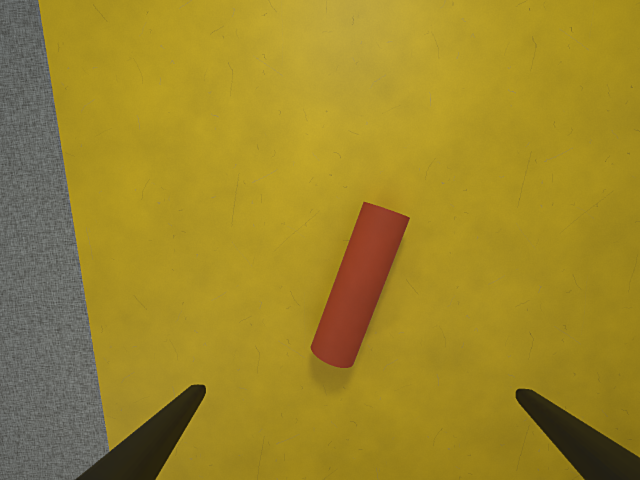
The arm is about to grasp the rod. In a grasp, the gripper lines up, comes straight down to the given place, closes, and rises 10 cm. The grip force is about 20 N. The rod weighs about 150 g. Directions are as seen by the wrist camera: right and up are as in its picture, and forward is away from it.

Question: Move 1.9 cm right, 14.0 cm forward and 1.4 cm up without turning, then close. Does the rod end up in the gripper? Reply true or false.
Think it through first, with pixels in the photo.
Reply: Open fingertips: [293, 288] and [429, 289]
Their height above the table: 3.5 cm
Way in: clear.
The fingers overlap it by 0.4 cm from their tips.
They meet a corner or a slope.
That's too steep for friction to hold.
Answer: false

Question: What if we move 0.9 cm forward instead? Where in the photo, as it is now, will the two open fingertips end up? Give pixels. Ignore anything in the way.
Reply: [214, 378] and [500, 382]

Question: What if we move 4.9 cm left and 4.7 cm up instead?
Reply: [68, 257] and [374, 257]

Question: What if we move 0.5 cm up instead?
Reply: [205, 375] and [515, 379]

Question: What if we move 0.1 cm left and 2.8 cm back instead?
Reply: [165, 440] and [581, 448]
